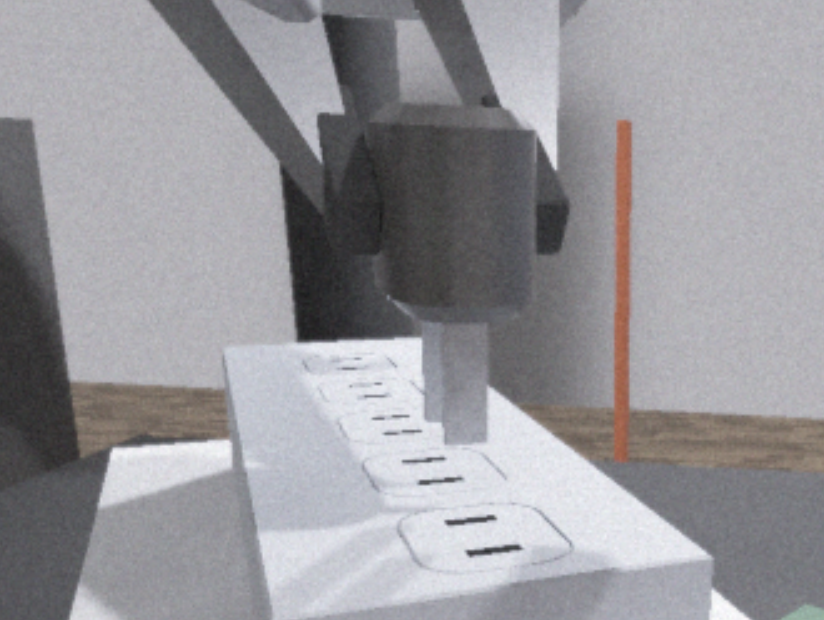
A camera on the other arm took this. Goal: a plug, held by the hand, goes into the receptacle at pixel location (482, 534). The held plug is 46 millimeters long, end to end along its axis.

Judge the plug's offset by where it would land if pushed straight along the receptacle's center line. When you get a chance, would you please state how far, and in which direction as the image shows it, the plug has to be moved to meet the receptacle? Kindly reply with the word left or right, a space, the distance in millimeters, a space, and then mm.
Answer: right 3.3 mm
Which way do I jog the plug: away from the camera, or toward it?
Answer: toward
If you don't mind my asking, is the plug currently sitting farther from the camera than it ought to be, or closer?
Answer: farther
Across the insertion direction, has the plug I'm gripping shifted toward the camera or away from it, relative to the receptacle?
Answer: It has shifted away from the camera.
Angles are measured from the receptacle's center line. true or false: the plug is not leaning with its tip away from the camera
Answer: false
